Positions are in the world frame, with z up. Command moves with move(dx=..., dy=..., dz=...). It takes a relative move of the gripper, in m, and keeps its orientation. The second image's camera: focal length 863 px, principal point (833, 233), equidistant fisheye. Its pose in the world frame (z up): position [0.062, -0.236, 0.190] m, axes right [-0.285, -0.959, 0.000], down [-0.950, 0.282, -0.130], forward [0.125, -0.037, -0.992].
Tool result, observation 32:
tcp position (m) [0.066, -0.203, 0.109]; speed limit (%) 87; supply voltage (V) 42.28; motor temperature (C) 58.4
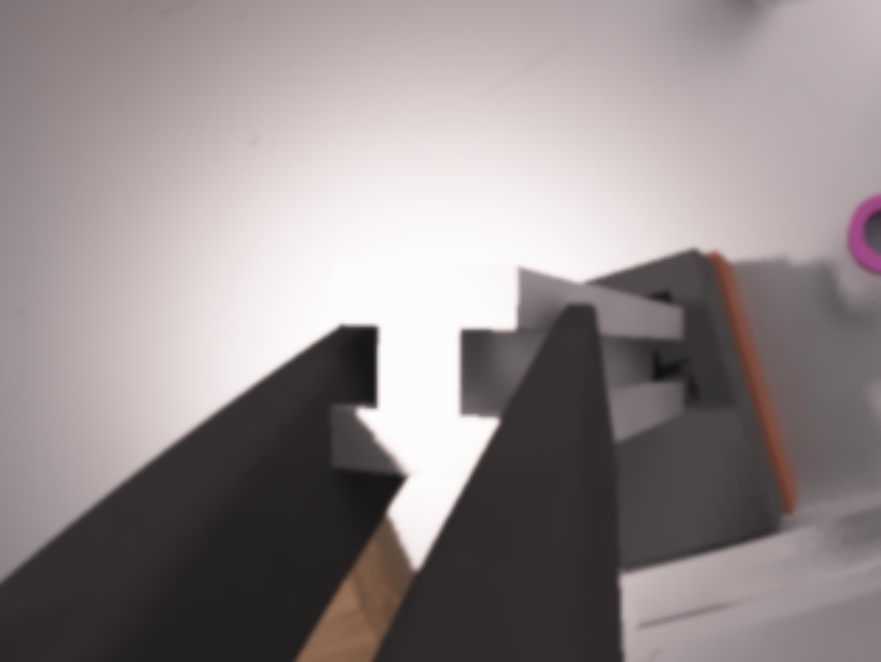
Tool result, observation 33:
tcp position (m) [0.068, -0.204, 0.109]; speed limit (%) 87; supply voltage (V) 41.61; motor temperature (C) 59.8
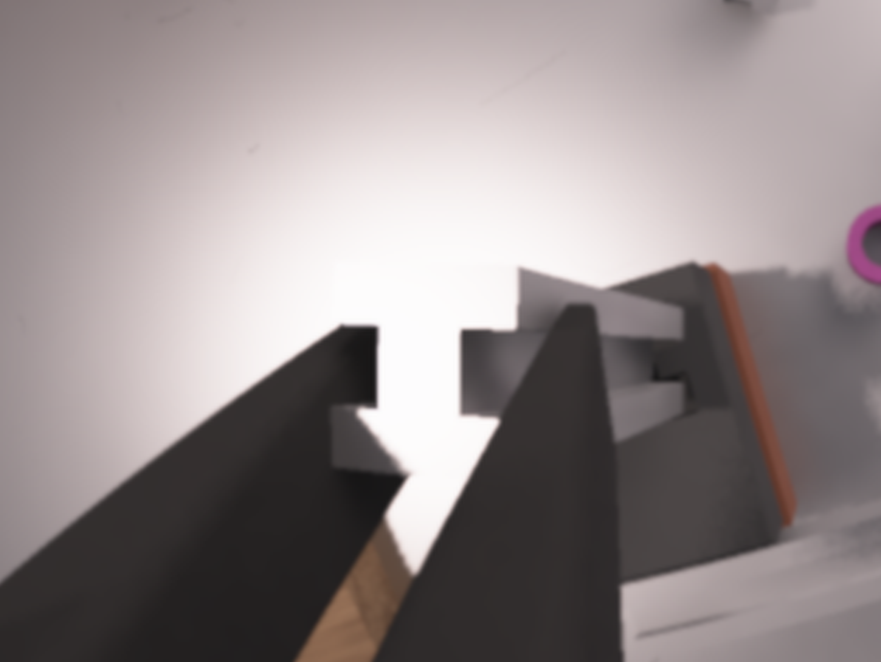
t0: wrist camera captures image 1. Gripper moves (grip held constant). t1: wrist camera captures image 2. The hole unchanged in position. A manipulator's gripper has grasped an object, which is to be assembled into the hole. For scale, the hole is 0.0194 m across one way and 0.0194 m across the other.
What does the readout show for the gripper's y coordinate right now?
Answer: -0.204 m
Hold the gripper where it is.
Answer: move(dx=0.000, dy=0.000, dz=0.000)
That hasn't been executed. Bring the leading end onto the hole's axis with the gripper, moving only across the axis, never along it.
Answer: move(dx=-0.002, dy=0.002, dz=0.000)
